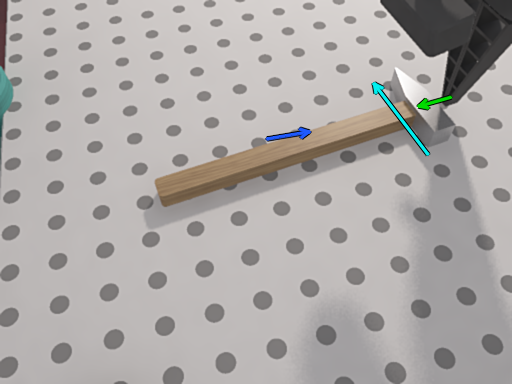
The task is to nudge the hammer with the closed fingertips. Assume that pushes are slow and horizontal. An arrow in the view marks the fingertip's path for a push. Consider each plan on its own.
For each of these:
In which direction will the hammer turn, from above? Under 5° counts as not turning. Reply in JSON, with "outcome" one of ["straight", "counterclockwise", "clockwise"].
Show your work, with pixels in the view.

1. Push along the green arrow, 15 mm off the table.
Center of mass: (400, 116)
Path: (450, 97) to (419, 106)
Looking along the push, its line passes 2 mm right of the center of mass.
That leaves almost no lever to turn it.
Answer: {"outcome": "straight"}

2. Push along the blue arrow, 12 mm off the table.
Center of mass: (400, 116)
Path: (267, 138) to (308, 131)
Looking along the push, its line passes 1 mm right of the center of mass.
That leaves almost no lever to turn it.
Answer: {"outcome": "straight"}
